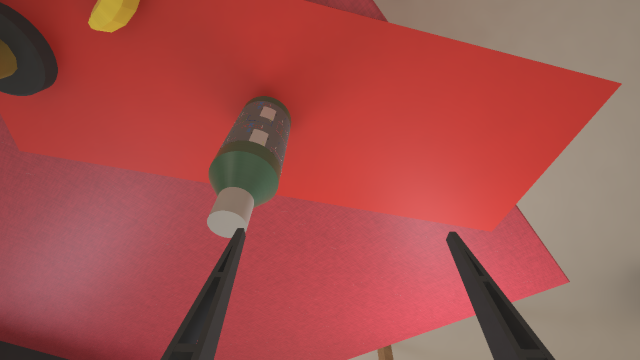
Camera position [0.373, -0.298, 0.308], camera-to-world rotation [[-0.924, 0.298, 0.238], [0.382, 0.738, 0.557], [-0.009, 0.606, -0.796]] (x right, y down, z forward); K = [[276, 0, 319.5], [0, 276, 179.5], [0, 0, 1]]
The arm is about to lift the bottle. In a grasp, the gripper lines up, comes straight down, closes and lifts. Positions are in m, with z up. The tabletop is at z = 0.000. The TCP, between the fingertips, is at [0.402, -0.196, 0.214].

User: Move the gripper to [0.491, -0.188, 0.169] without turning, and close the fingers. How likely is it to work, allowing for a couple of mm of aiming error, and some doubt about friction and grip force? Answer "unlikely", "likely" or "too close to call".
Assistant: likely

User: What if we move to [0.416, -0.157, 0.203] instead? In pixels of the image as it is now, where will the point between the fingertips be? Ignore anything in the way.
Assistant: [344, 264]

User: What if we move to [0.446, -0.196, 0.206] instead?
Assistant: [271, 242]

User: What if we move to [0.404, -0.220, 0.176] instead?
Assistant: [325, 157]

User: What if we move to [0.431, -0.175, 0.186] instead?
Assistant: [311, 232]
